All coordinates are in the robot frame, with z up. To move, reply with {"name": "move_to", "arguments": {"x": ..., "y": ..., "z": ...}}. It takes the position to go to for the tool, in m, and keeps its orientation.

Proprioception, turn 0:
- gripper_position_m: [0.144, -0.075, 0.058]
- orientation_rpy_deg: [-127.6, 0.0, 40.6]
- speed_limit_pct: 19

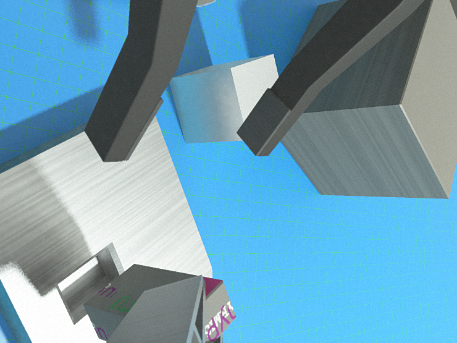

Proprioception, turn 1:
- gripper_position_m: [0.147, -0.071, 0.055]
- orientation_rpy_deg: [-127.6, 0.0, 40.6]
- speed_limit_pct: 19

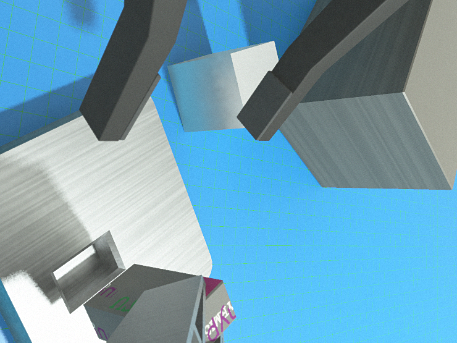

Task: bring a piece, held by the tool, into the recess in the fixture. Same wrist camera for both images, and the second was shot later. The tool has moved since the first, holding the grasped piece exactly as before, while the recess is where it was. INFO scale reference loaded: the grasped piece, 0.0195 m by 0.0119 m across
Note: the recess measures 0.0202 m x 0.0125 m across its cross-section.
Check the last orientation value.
[-127.6, 0.0, 40.6]
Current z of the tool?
0.055
